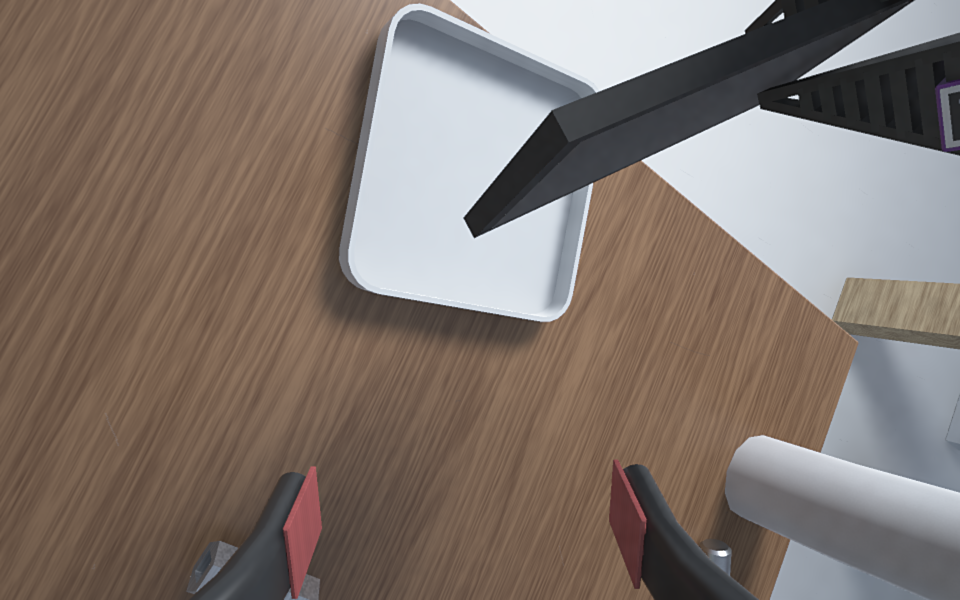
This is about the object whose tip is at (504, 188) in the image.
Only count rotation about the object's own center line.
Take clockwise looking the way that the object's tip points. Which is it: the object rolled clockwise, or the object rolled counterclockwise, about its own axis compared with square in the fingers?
clockwise
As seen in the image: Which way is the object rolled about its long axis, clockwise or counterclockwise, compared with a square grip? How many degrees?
counterclockwise, 19.5°
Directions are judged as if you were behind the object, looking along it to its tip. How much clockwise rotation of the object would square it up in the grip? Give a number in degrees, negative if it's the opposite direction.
-19.5
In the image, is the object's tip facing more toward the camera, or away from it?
toward
